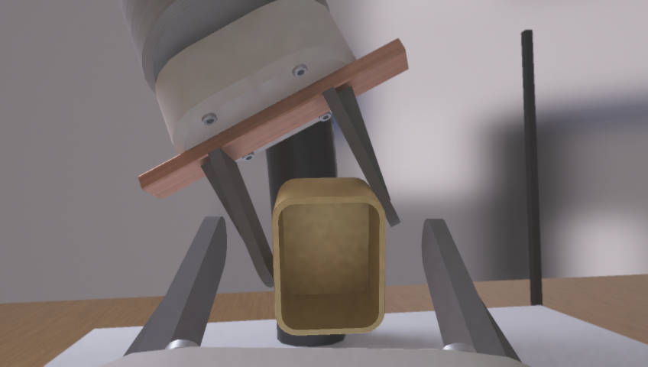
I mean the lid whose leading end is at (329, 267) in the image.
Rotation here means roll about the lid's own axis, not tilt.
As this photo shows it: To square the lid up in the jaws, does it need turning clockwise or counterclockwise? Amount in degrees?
counterclockwise, 27°

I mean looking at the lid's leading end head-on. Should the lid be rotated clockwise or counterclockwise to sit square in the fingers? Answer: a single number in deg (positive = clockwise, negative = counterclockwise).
-27
